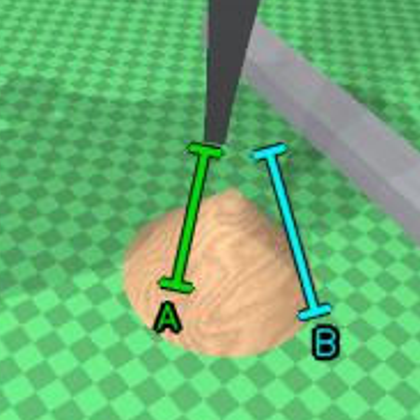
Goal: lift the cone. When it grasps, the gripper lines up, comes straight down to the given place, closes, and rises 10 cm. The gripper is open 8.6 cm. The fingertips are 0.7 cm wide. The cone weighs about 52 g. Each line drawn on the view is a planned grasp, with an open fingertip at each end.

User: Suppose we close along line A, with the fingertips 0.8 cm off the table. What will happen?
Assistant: A finger hits the cone on the way in.
